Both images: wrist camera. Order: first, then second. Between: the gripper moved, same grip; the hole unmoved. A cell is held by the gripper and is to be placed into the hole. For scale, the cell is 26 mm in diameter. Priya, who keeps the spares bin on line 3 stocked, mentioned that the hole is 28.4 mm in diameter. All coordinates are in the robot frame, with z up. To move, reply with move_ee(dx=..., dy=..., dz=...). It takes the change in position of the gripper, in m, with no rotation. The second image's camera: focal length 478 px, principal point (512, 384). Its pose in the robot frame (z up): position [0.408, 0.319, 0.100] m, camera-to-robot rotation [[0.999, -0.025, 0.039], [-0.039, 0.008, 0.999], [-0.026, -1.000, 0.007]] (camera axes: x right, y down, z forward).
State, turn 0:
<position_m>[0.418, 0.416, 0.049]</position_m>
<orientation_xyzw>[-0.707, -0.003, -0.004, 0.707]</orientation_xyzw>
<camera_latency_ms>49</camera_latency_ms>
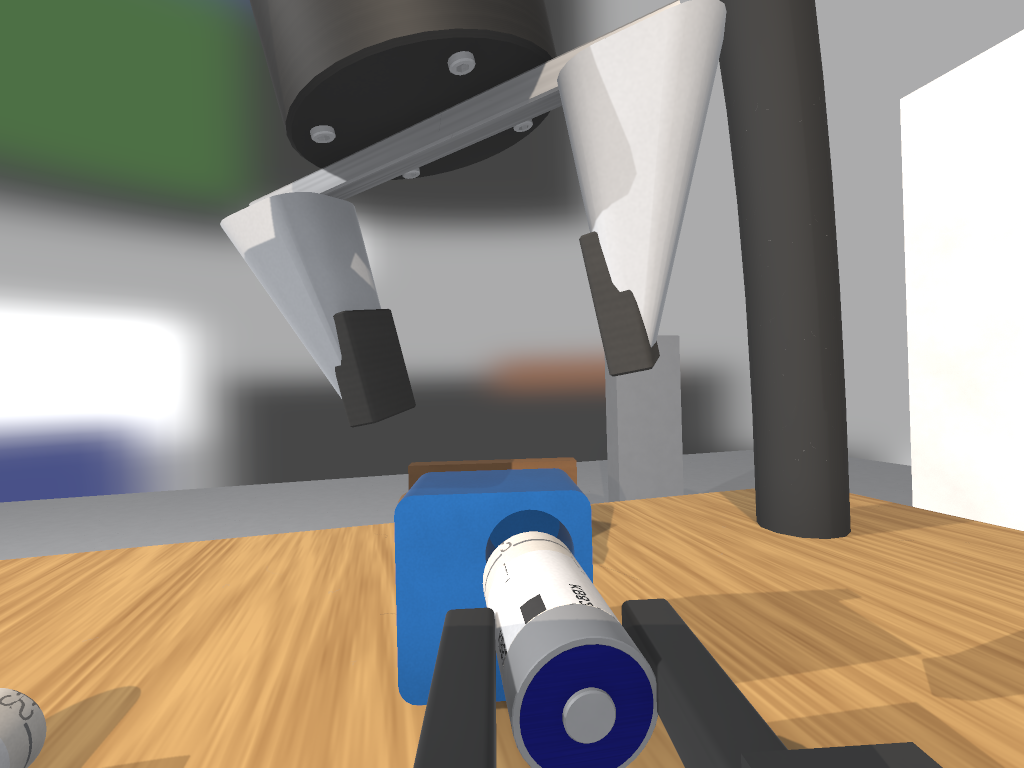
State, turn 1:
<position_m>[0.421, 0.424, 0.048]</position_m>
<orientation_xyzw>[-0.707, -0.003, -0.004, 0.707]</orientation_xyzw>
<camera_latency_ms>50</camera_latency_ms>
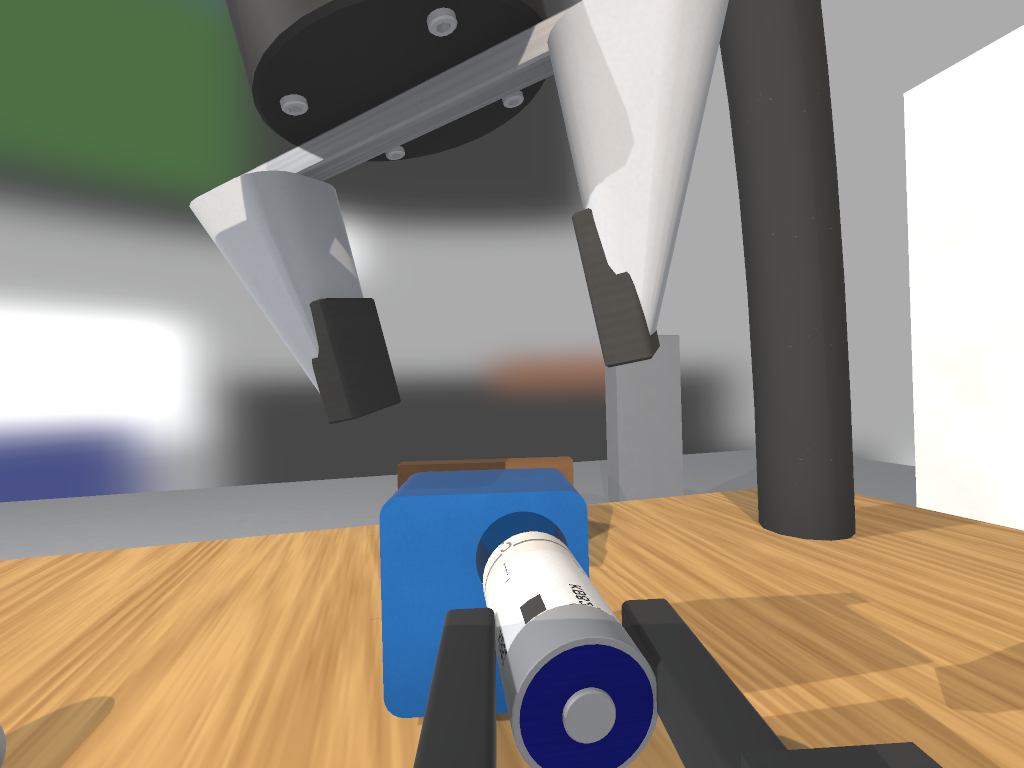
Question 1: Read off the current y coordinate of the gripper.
0.424 m
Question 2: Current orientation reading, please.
[-0.707, -0.003, -0.004, 0.707]
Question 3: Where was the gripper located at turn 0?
[0.418, 0.416, 0.049]
